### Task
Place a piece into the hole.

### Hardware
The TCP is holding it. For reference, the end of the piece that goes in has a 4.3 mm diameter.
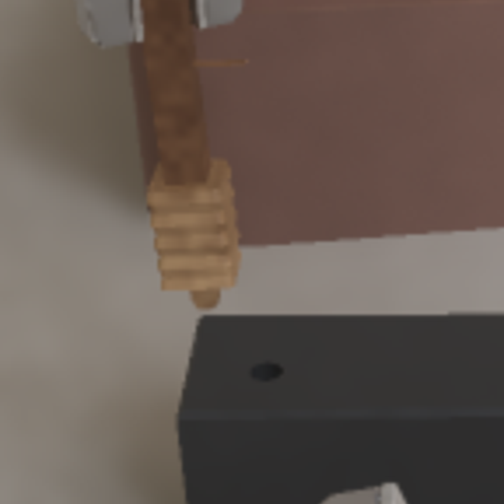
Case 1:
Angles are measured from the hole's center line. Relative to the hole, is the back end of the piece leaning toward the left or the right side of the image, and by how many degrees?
Toward the left side, 2 degrees

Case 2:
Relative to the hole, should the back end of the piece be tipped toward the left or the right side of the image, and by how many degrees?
Toward the right side, 2 degrees

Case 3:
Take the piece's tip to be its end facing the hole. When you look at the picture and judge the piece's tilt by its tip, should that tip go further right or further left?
The tip should go further left.

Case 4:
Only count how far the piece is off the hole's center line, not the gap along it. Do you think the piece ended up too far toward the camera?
No

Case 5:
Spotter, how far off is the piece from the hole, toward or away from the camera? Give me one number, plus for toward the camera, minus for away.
-3 mm

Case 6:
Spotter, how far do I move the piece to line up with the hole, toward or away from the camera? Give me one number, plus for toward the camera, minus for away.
+3 mm

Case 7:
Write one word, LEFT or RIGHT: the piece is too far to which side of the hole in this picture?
LEFT

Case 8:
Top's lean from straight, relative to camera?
3° away from the camera.

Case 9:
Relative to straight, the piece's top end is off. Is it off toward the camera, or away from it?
away

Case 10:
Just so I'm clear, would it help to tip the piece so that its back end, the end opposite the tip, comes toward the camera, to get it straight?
Yes
